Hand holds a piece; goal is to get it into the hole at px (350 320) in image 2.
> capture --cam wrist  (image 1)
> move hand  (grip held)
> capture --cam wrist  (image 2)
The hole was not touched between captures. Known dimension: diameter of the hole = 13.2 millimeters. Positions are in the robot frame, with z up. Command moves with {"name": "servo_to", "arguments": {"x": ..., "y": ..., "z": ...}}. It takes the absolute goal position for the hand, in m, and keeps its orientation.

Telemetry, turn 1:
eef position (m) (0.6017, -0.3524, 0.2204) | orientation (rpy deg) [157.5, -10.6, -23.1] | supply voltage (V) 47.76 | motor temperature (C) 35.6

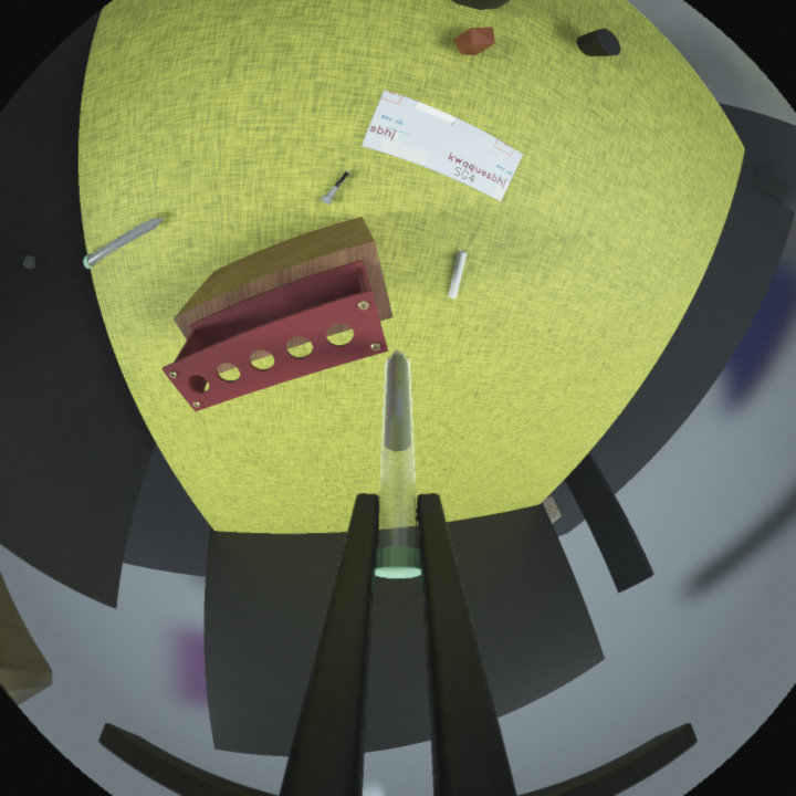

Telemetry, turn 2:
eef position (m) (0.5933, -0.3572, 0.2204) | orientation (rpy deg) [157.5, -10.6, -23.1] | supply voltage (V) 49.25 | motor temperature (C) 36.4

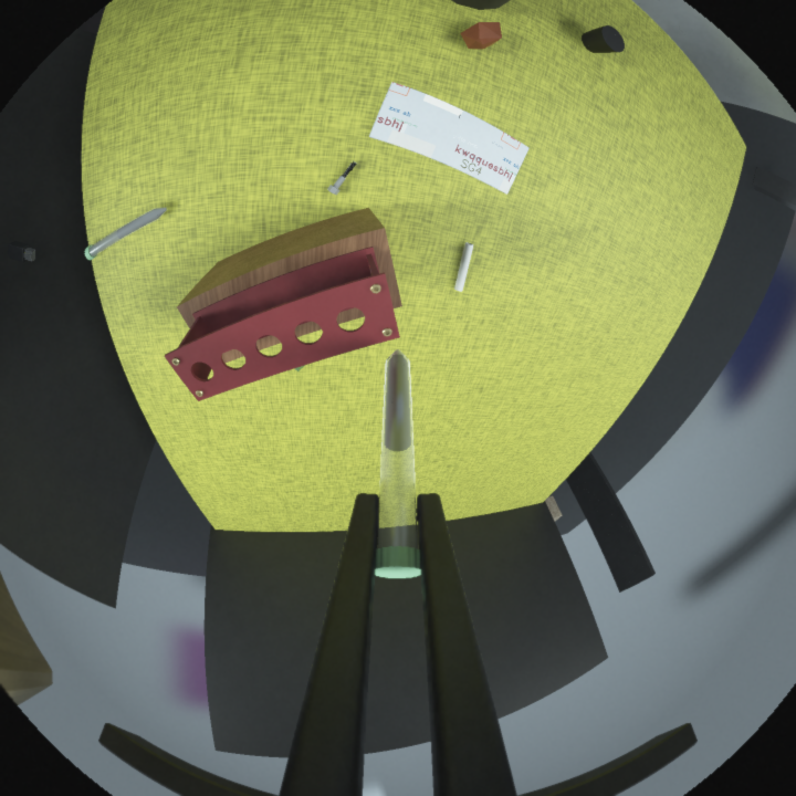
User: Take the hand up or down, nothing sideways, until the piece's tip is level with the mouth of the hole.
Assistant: {"name": "servo_to", "arguments": {"x": 0.5933, "y": -0.3572, "z": 0.2153}}

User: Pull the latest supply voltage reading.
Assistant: 49.25 V

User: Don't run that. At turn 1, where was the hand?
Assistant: (0.6017, -0.3524, 0.2204)
